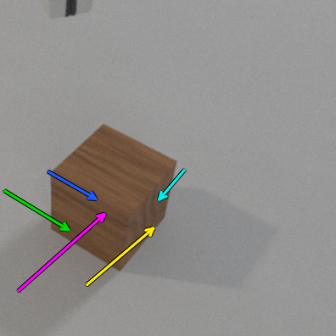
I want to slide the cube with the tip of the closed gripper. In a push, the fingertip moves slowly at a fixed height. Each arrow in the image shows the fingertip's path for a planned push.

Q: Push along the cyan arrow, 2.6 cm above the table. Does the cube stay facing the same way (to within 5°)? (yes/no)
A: no
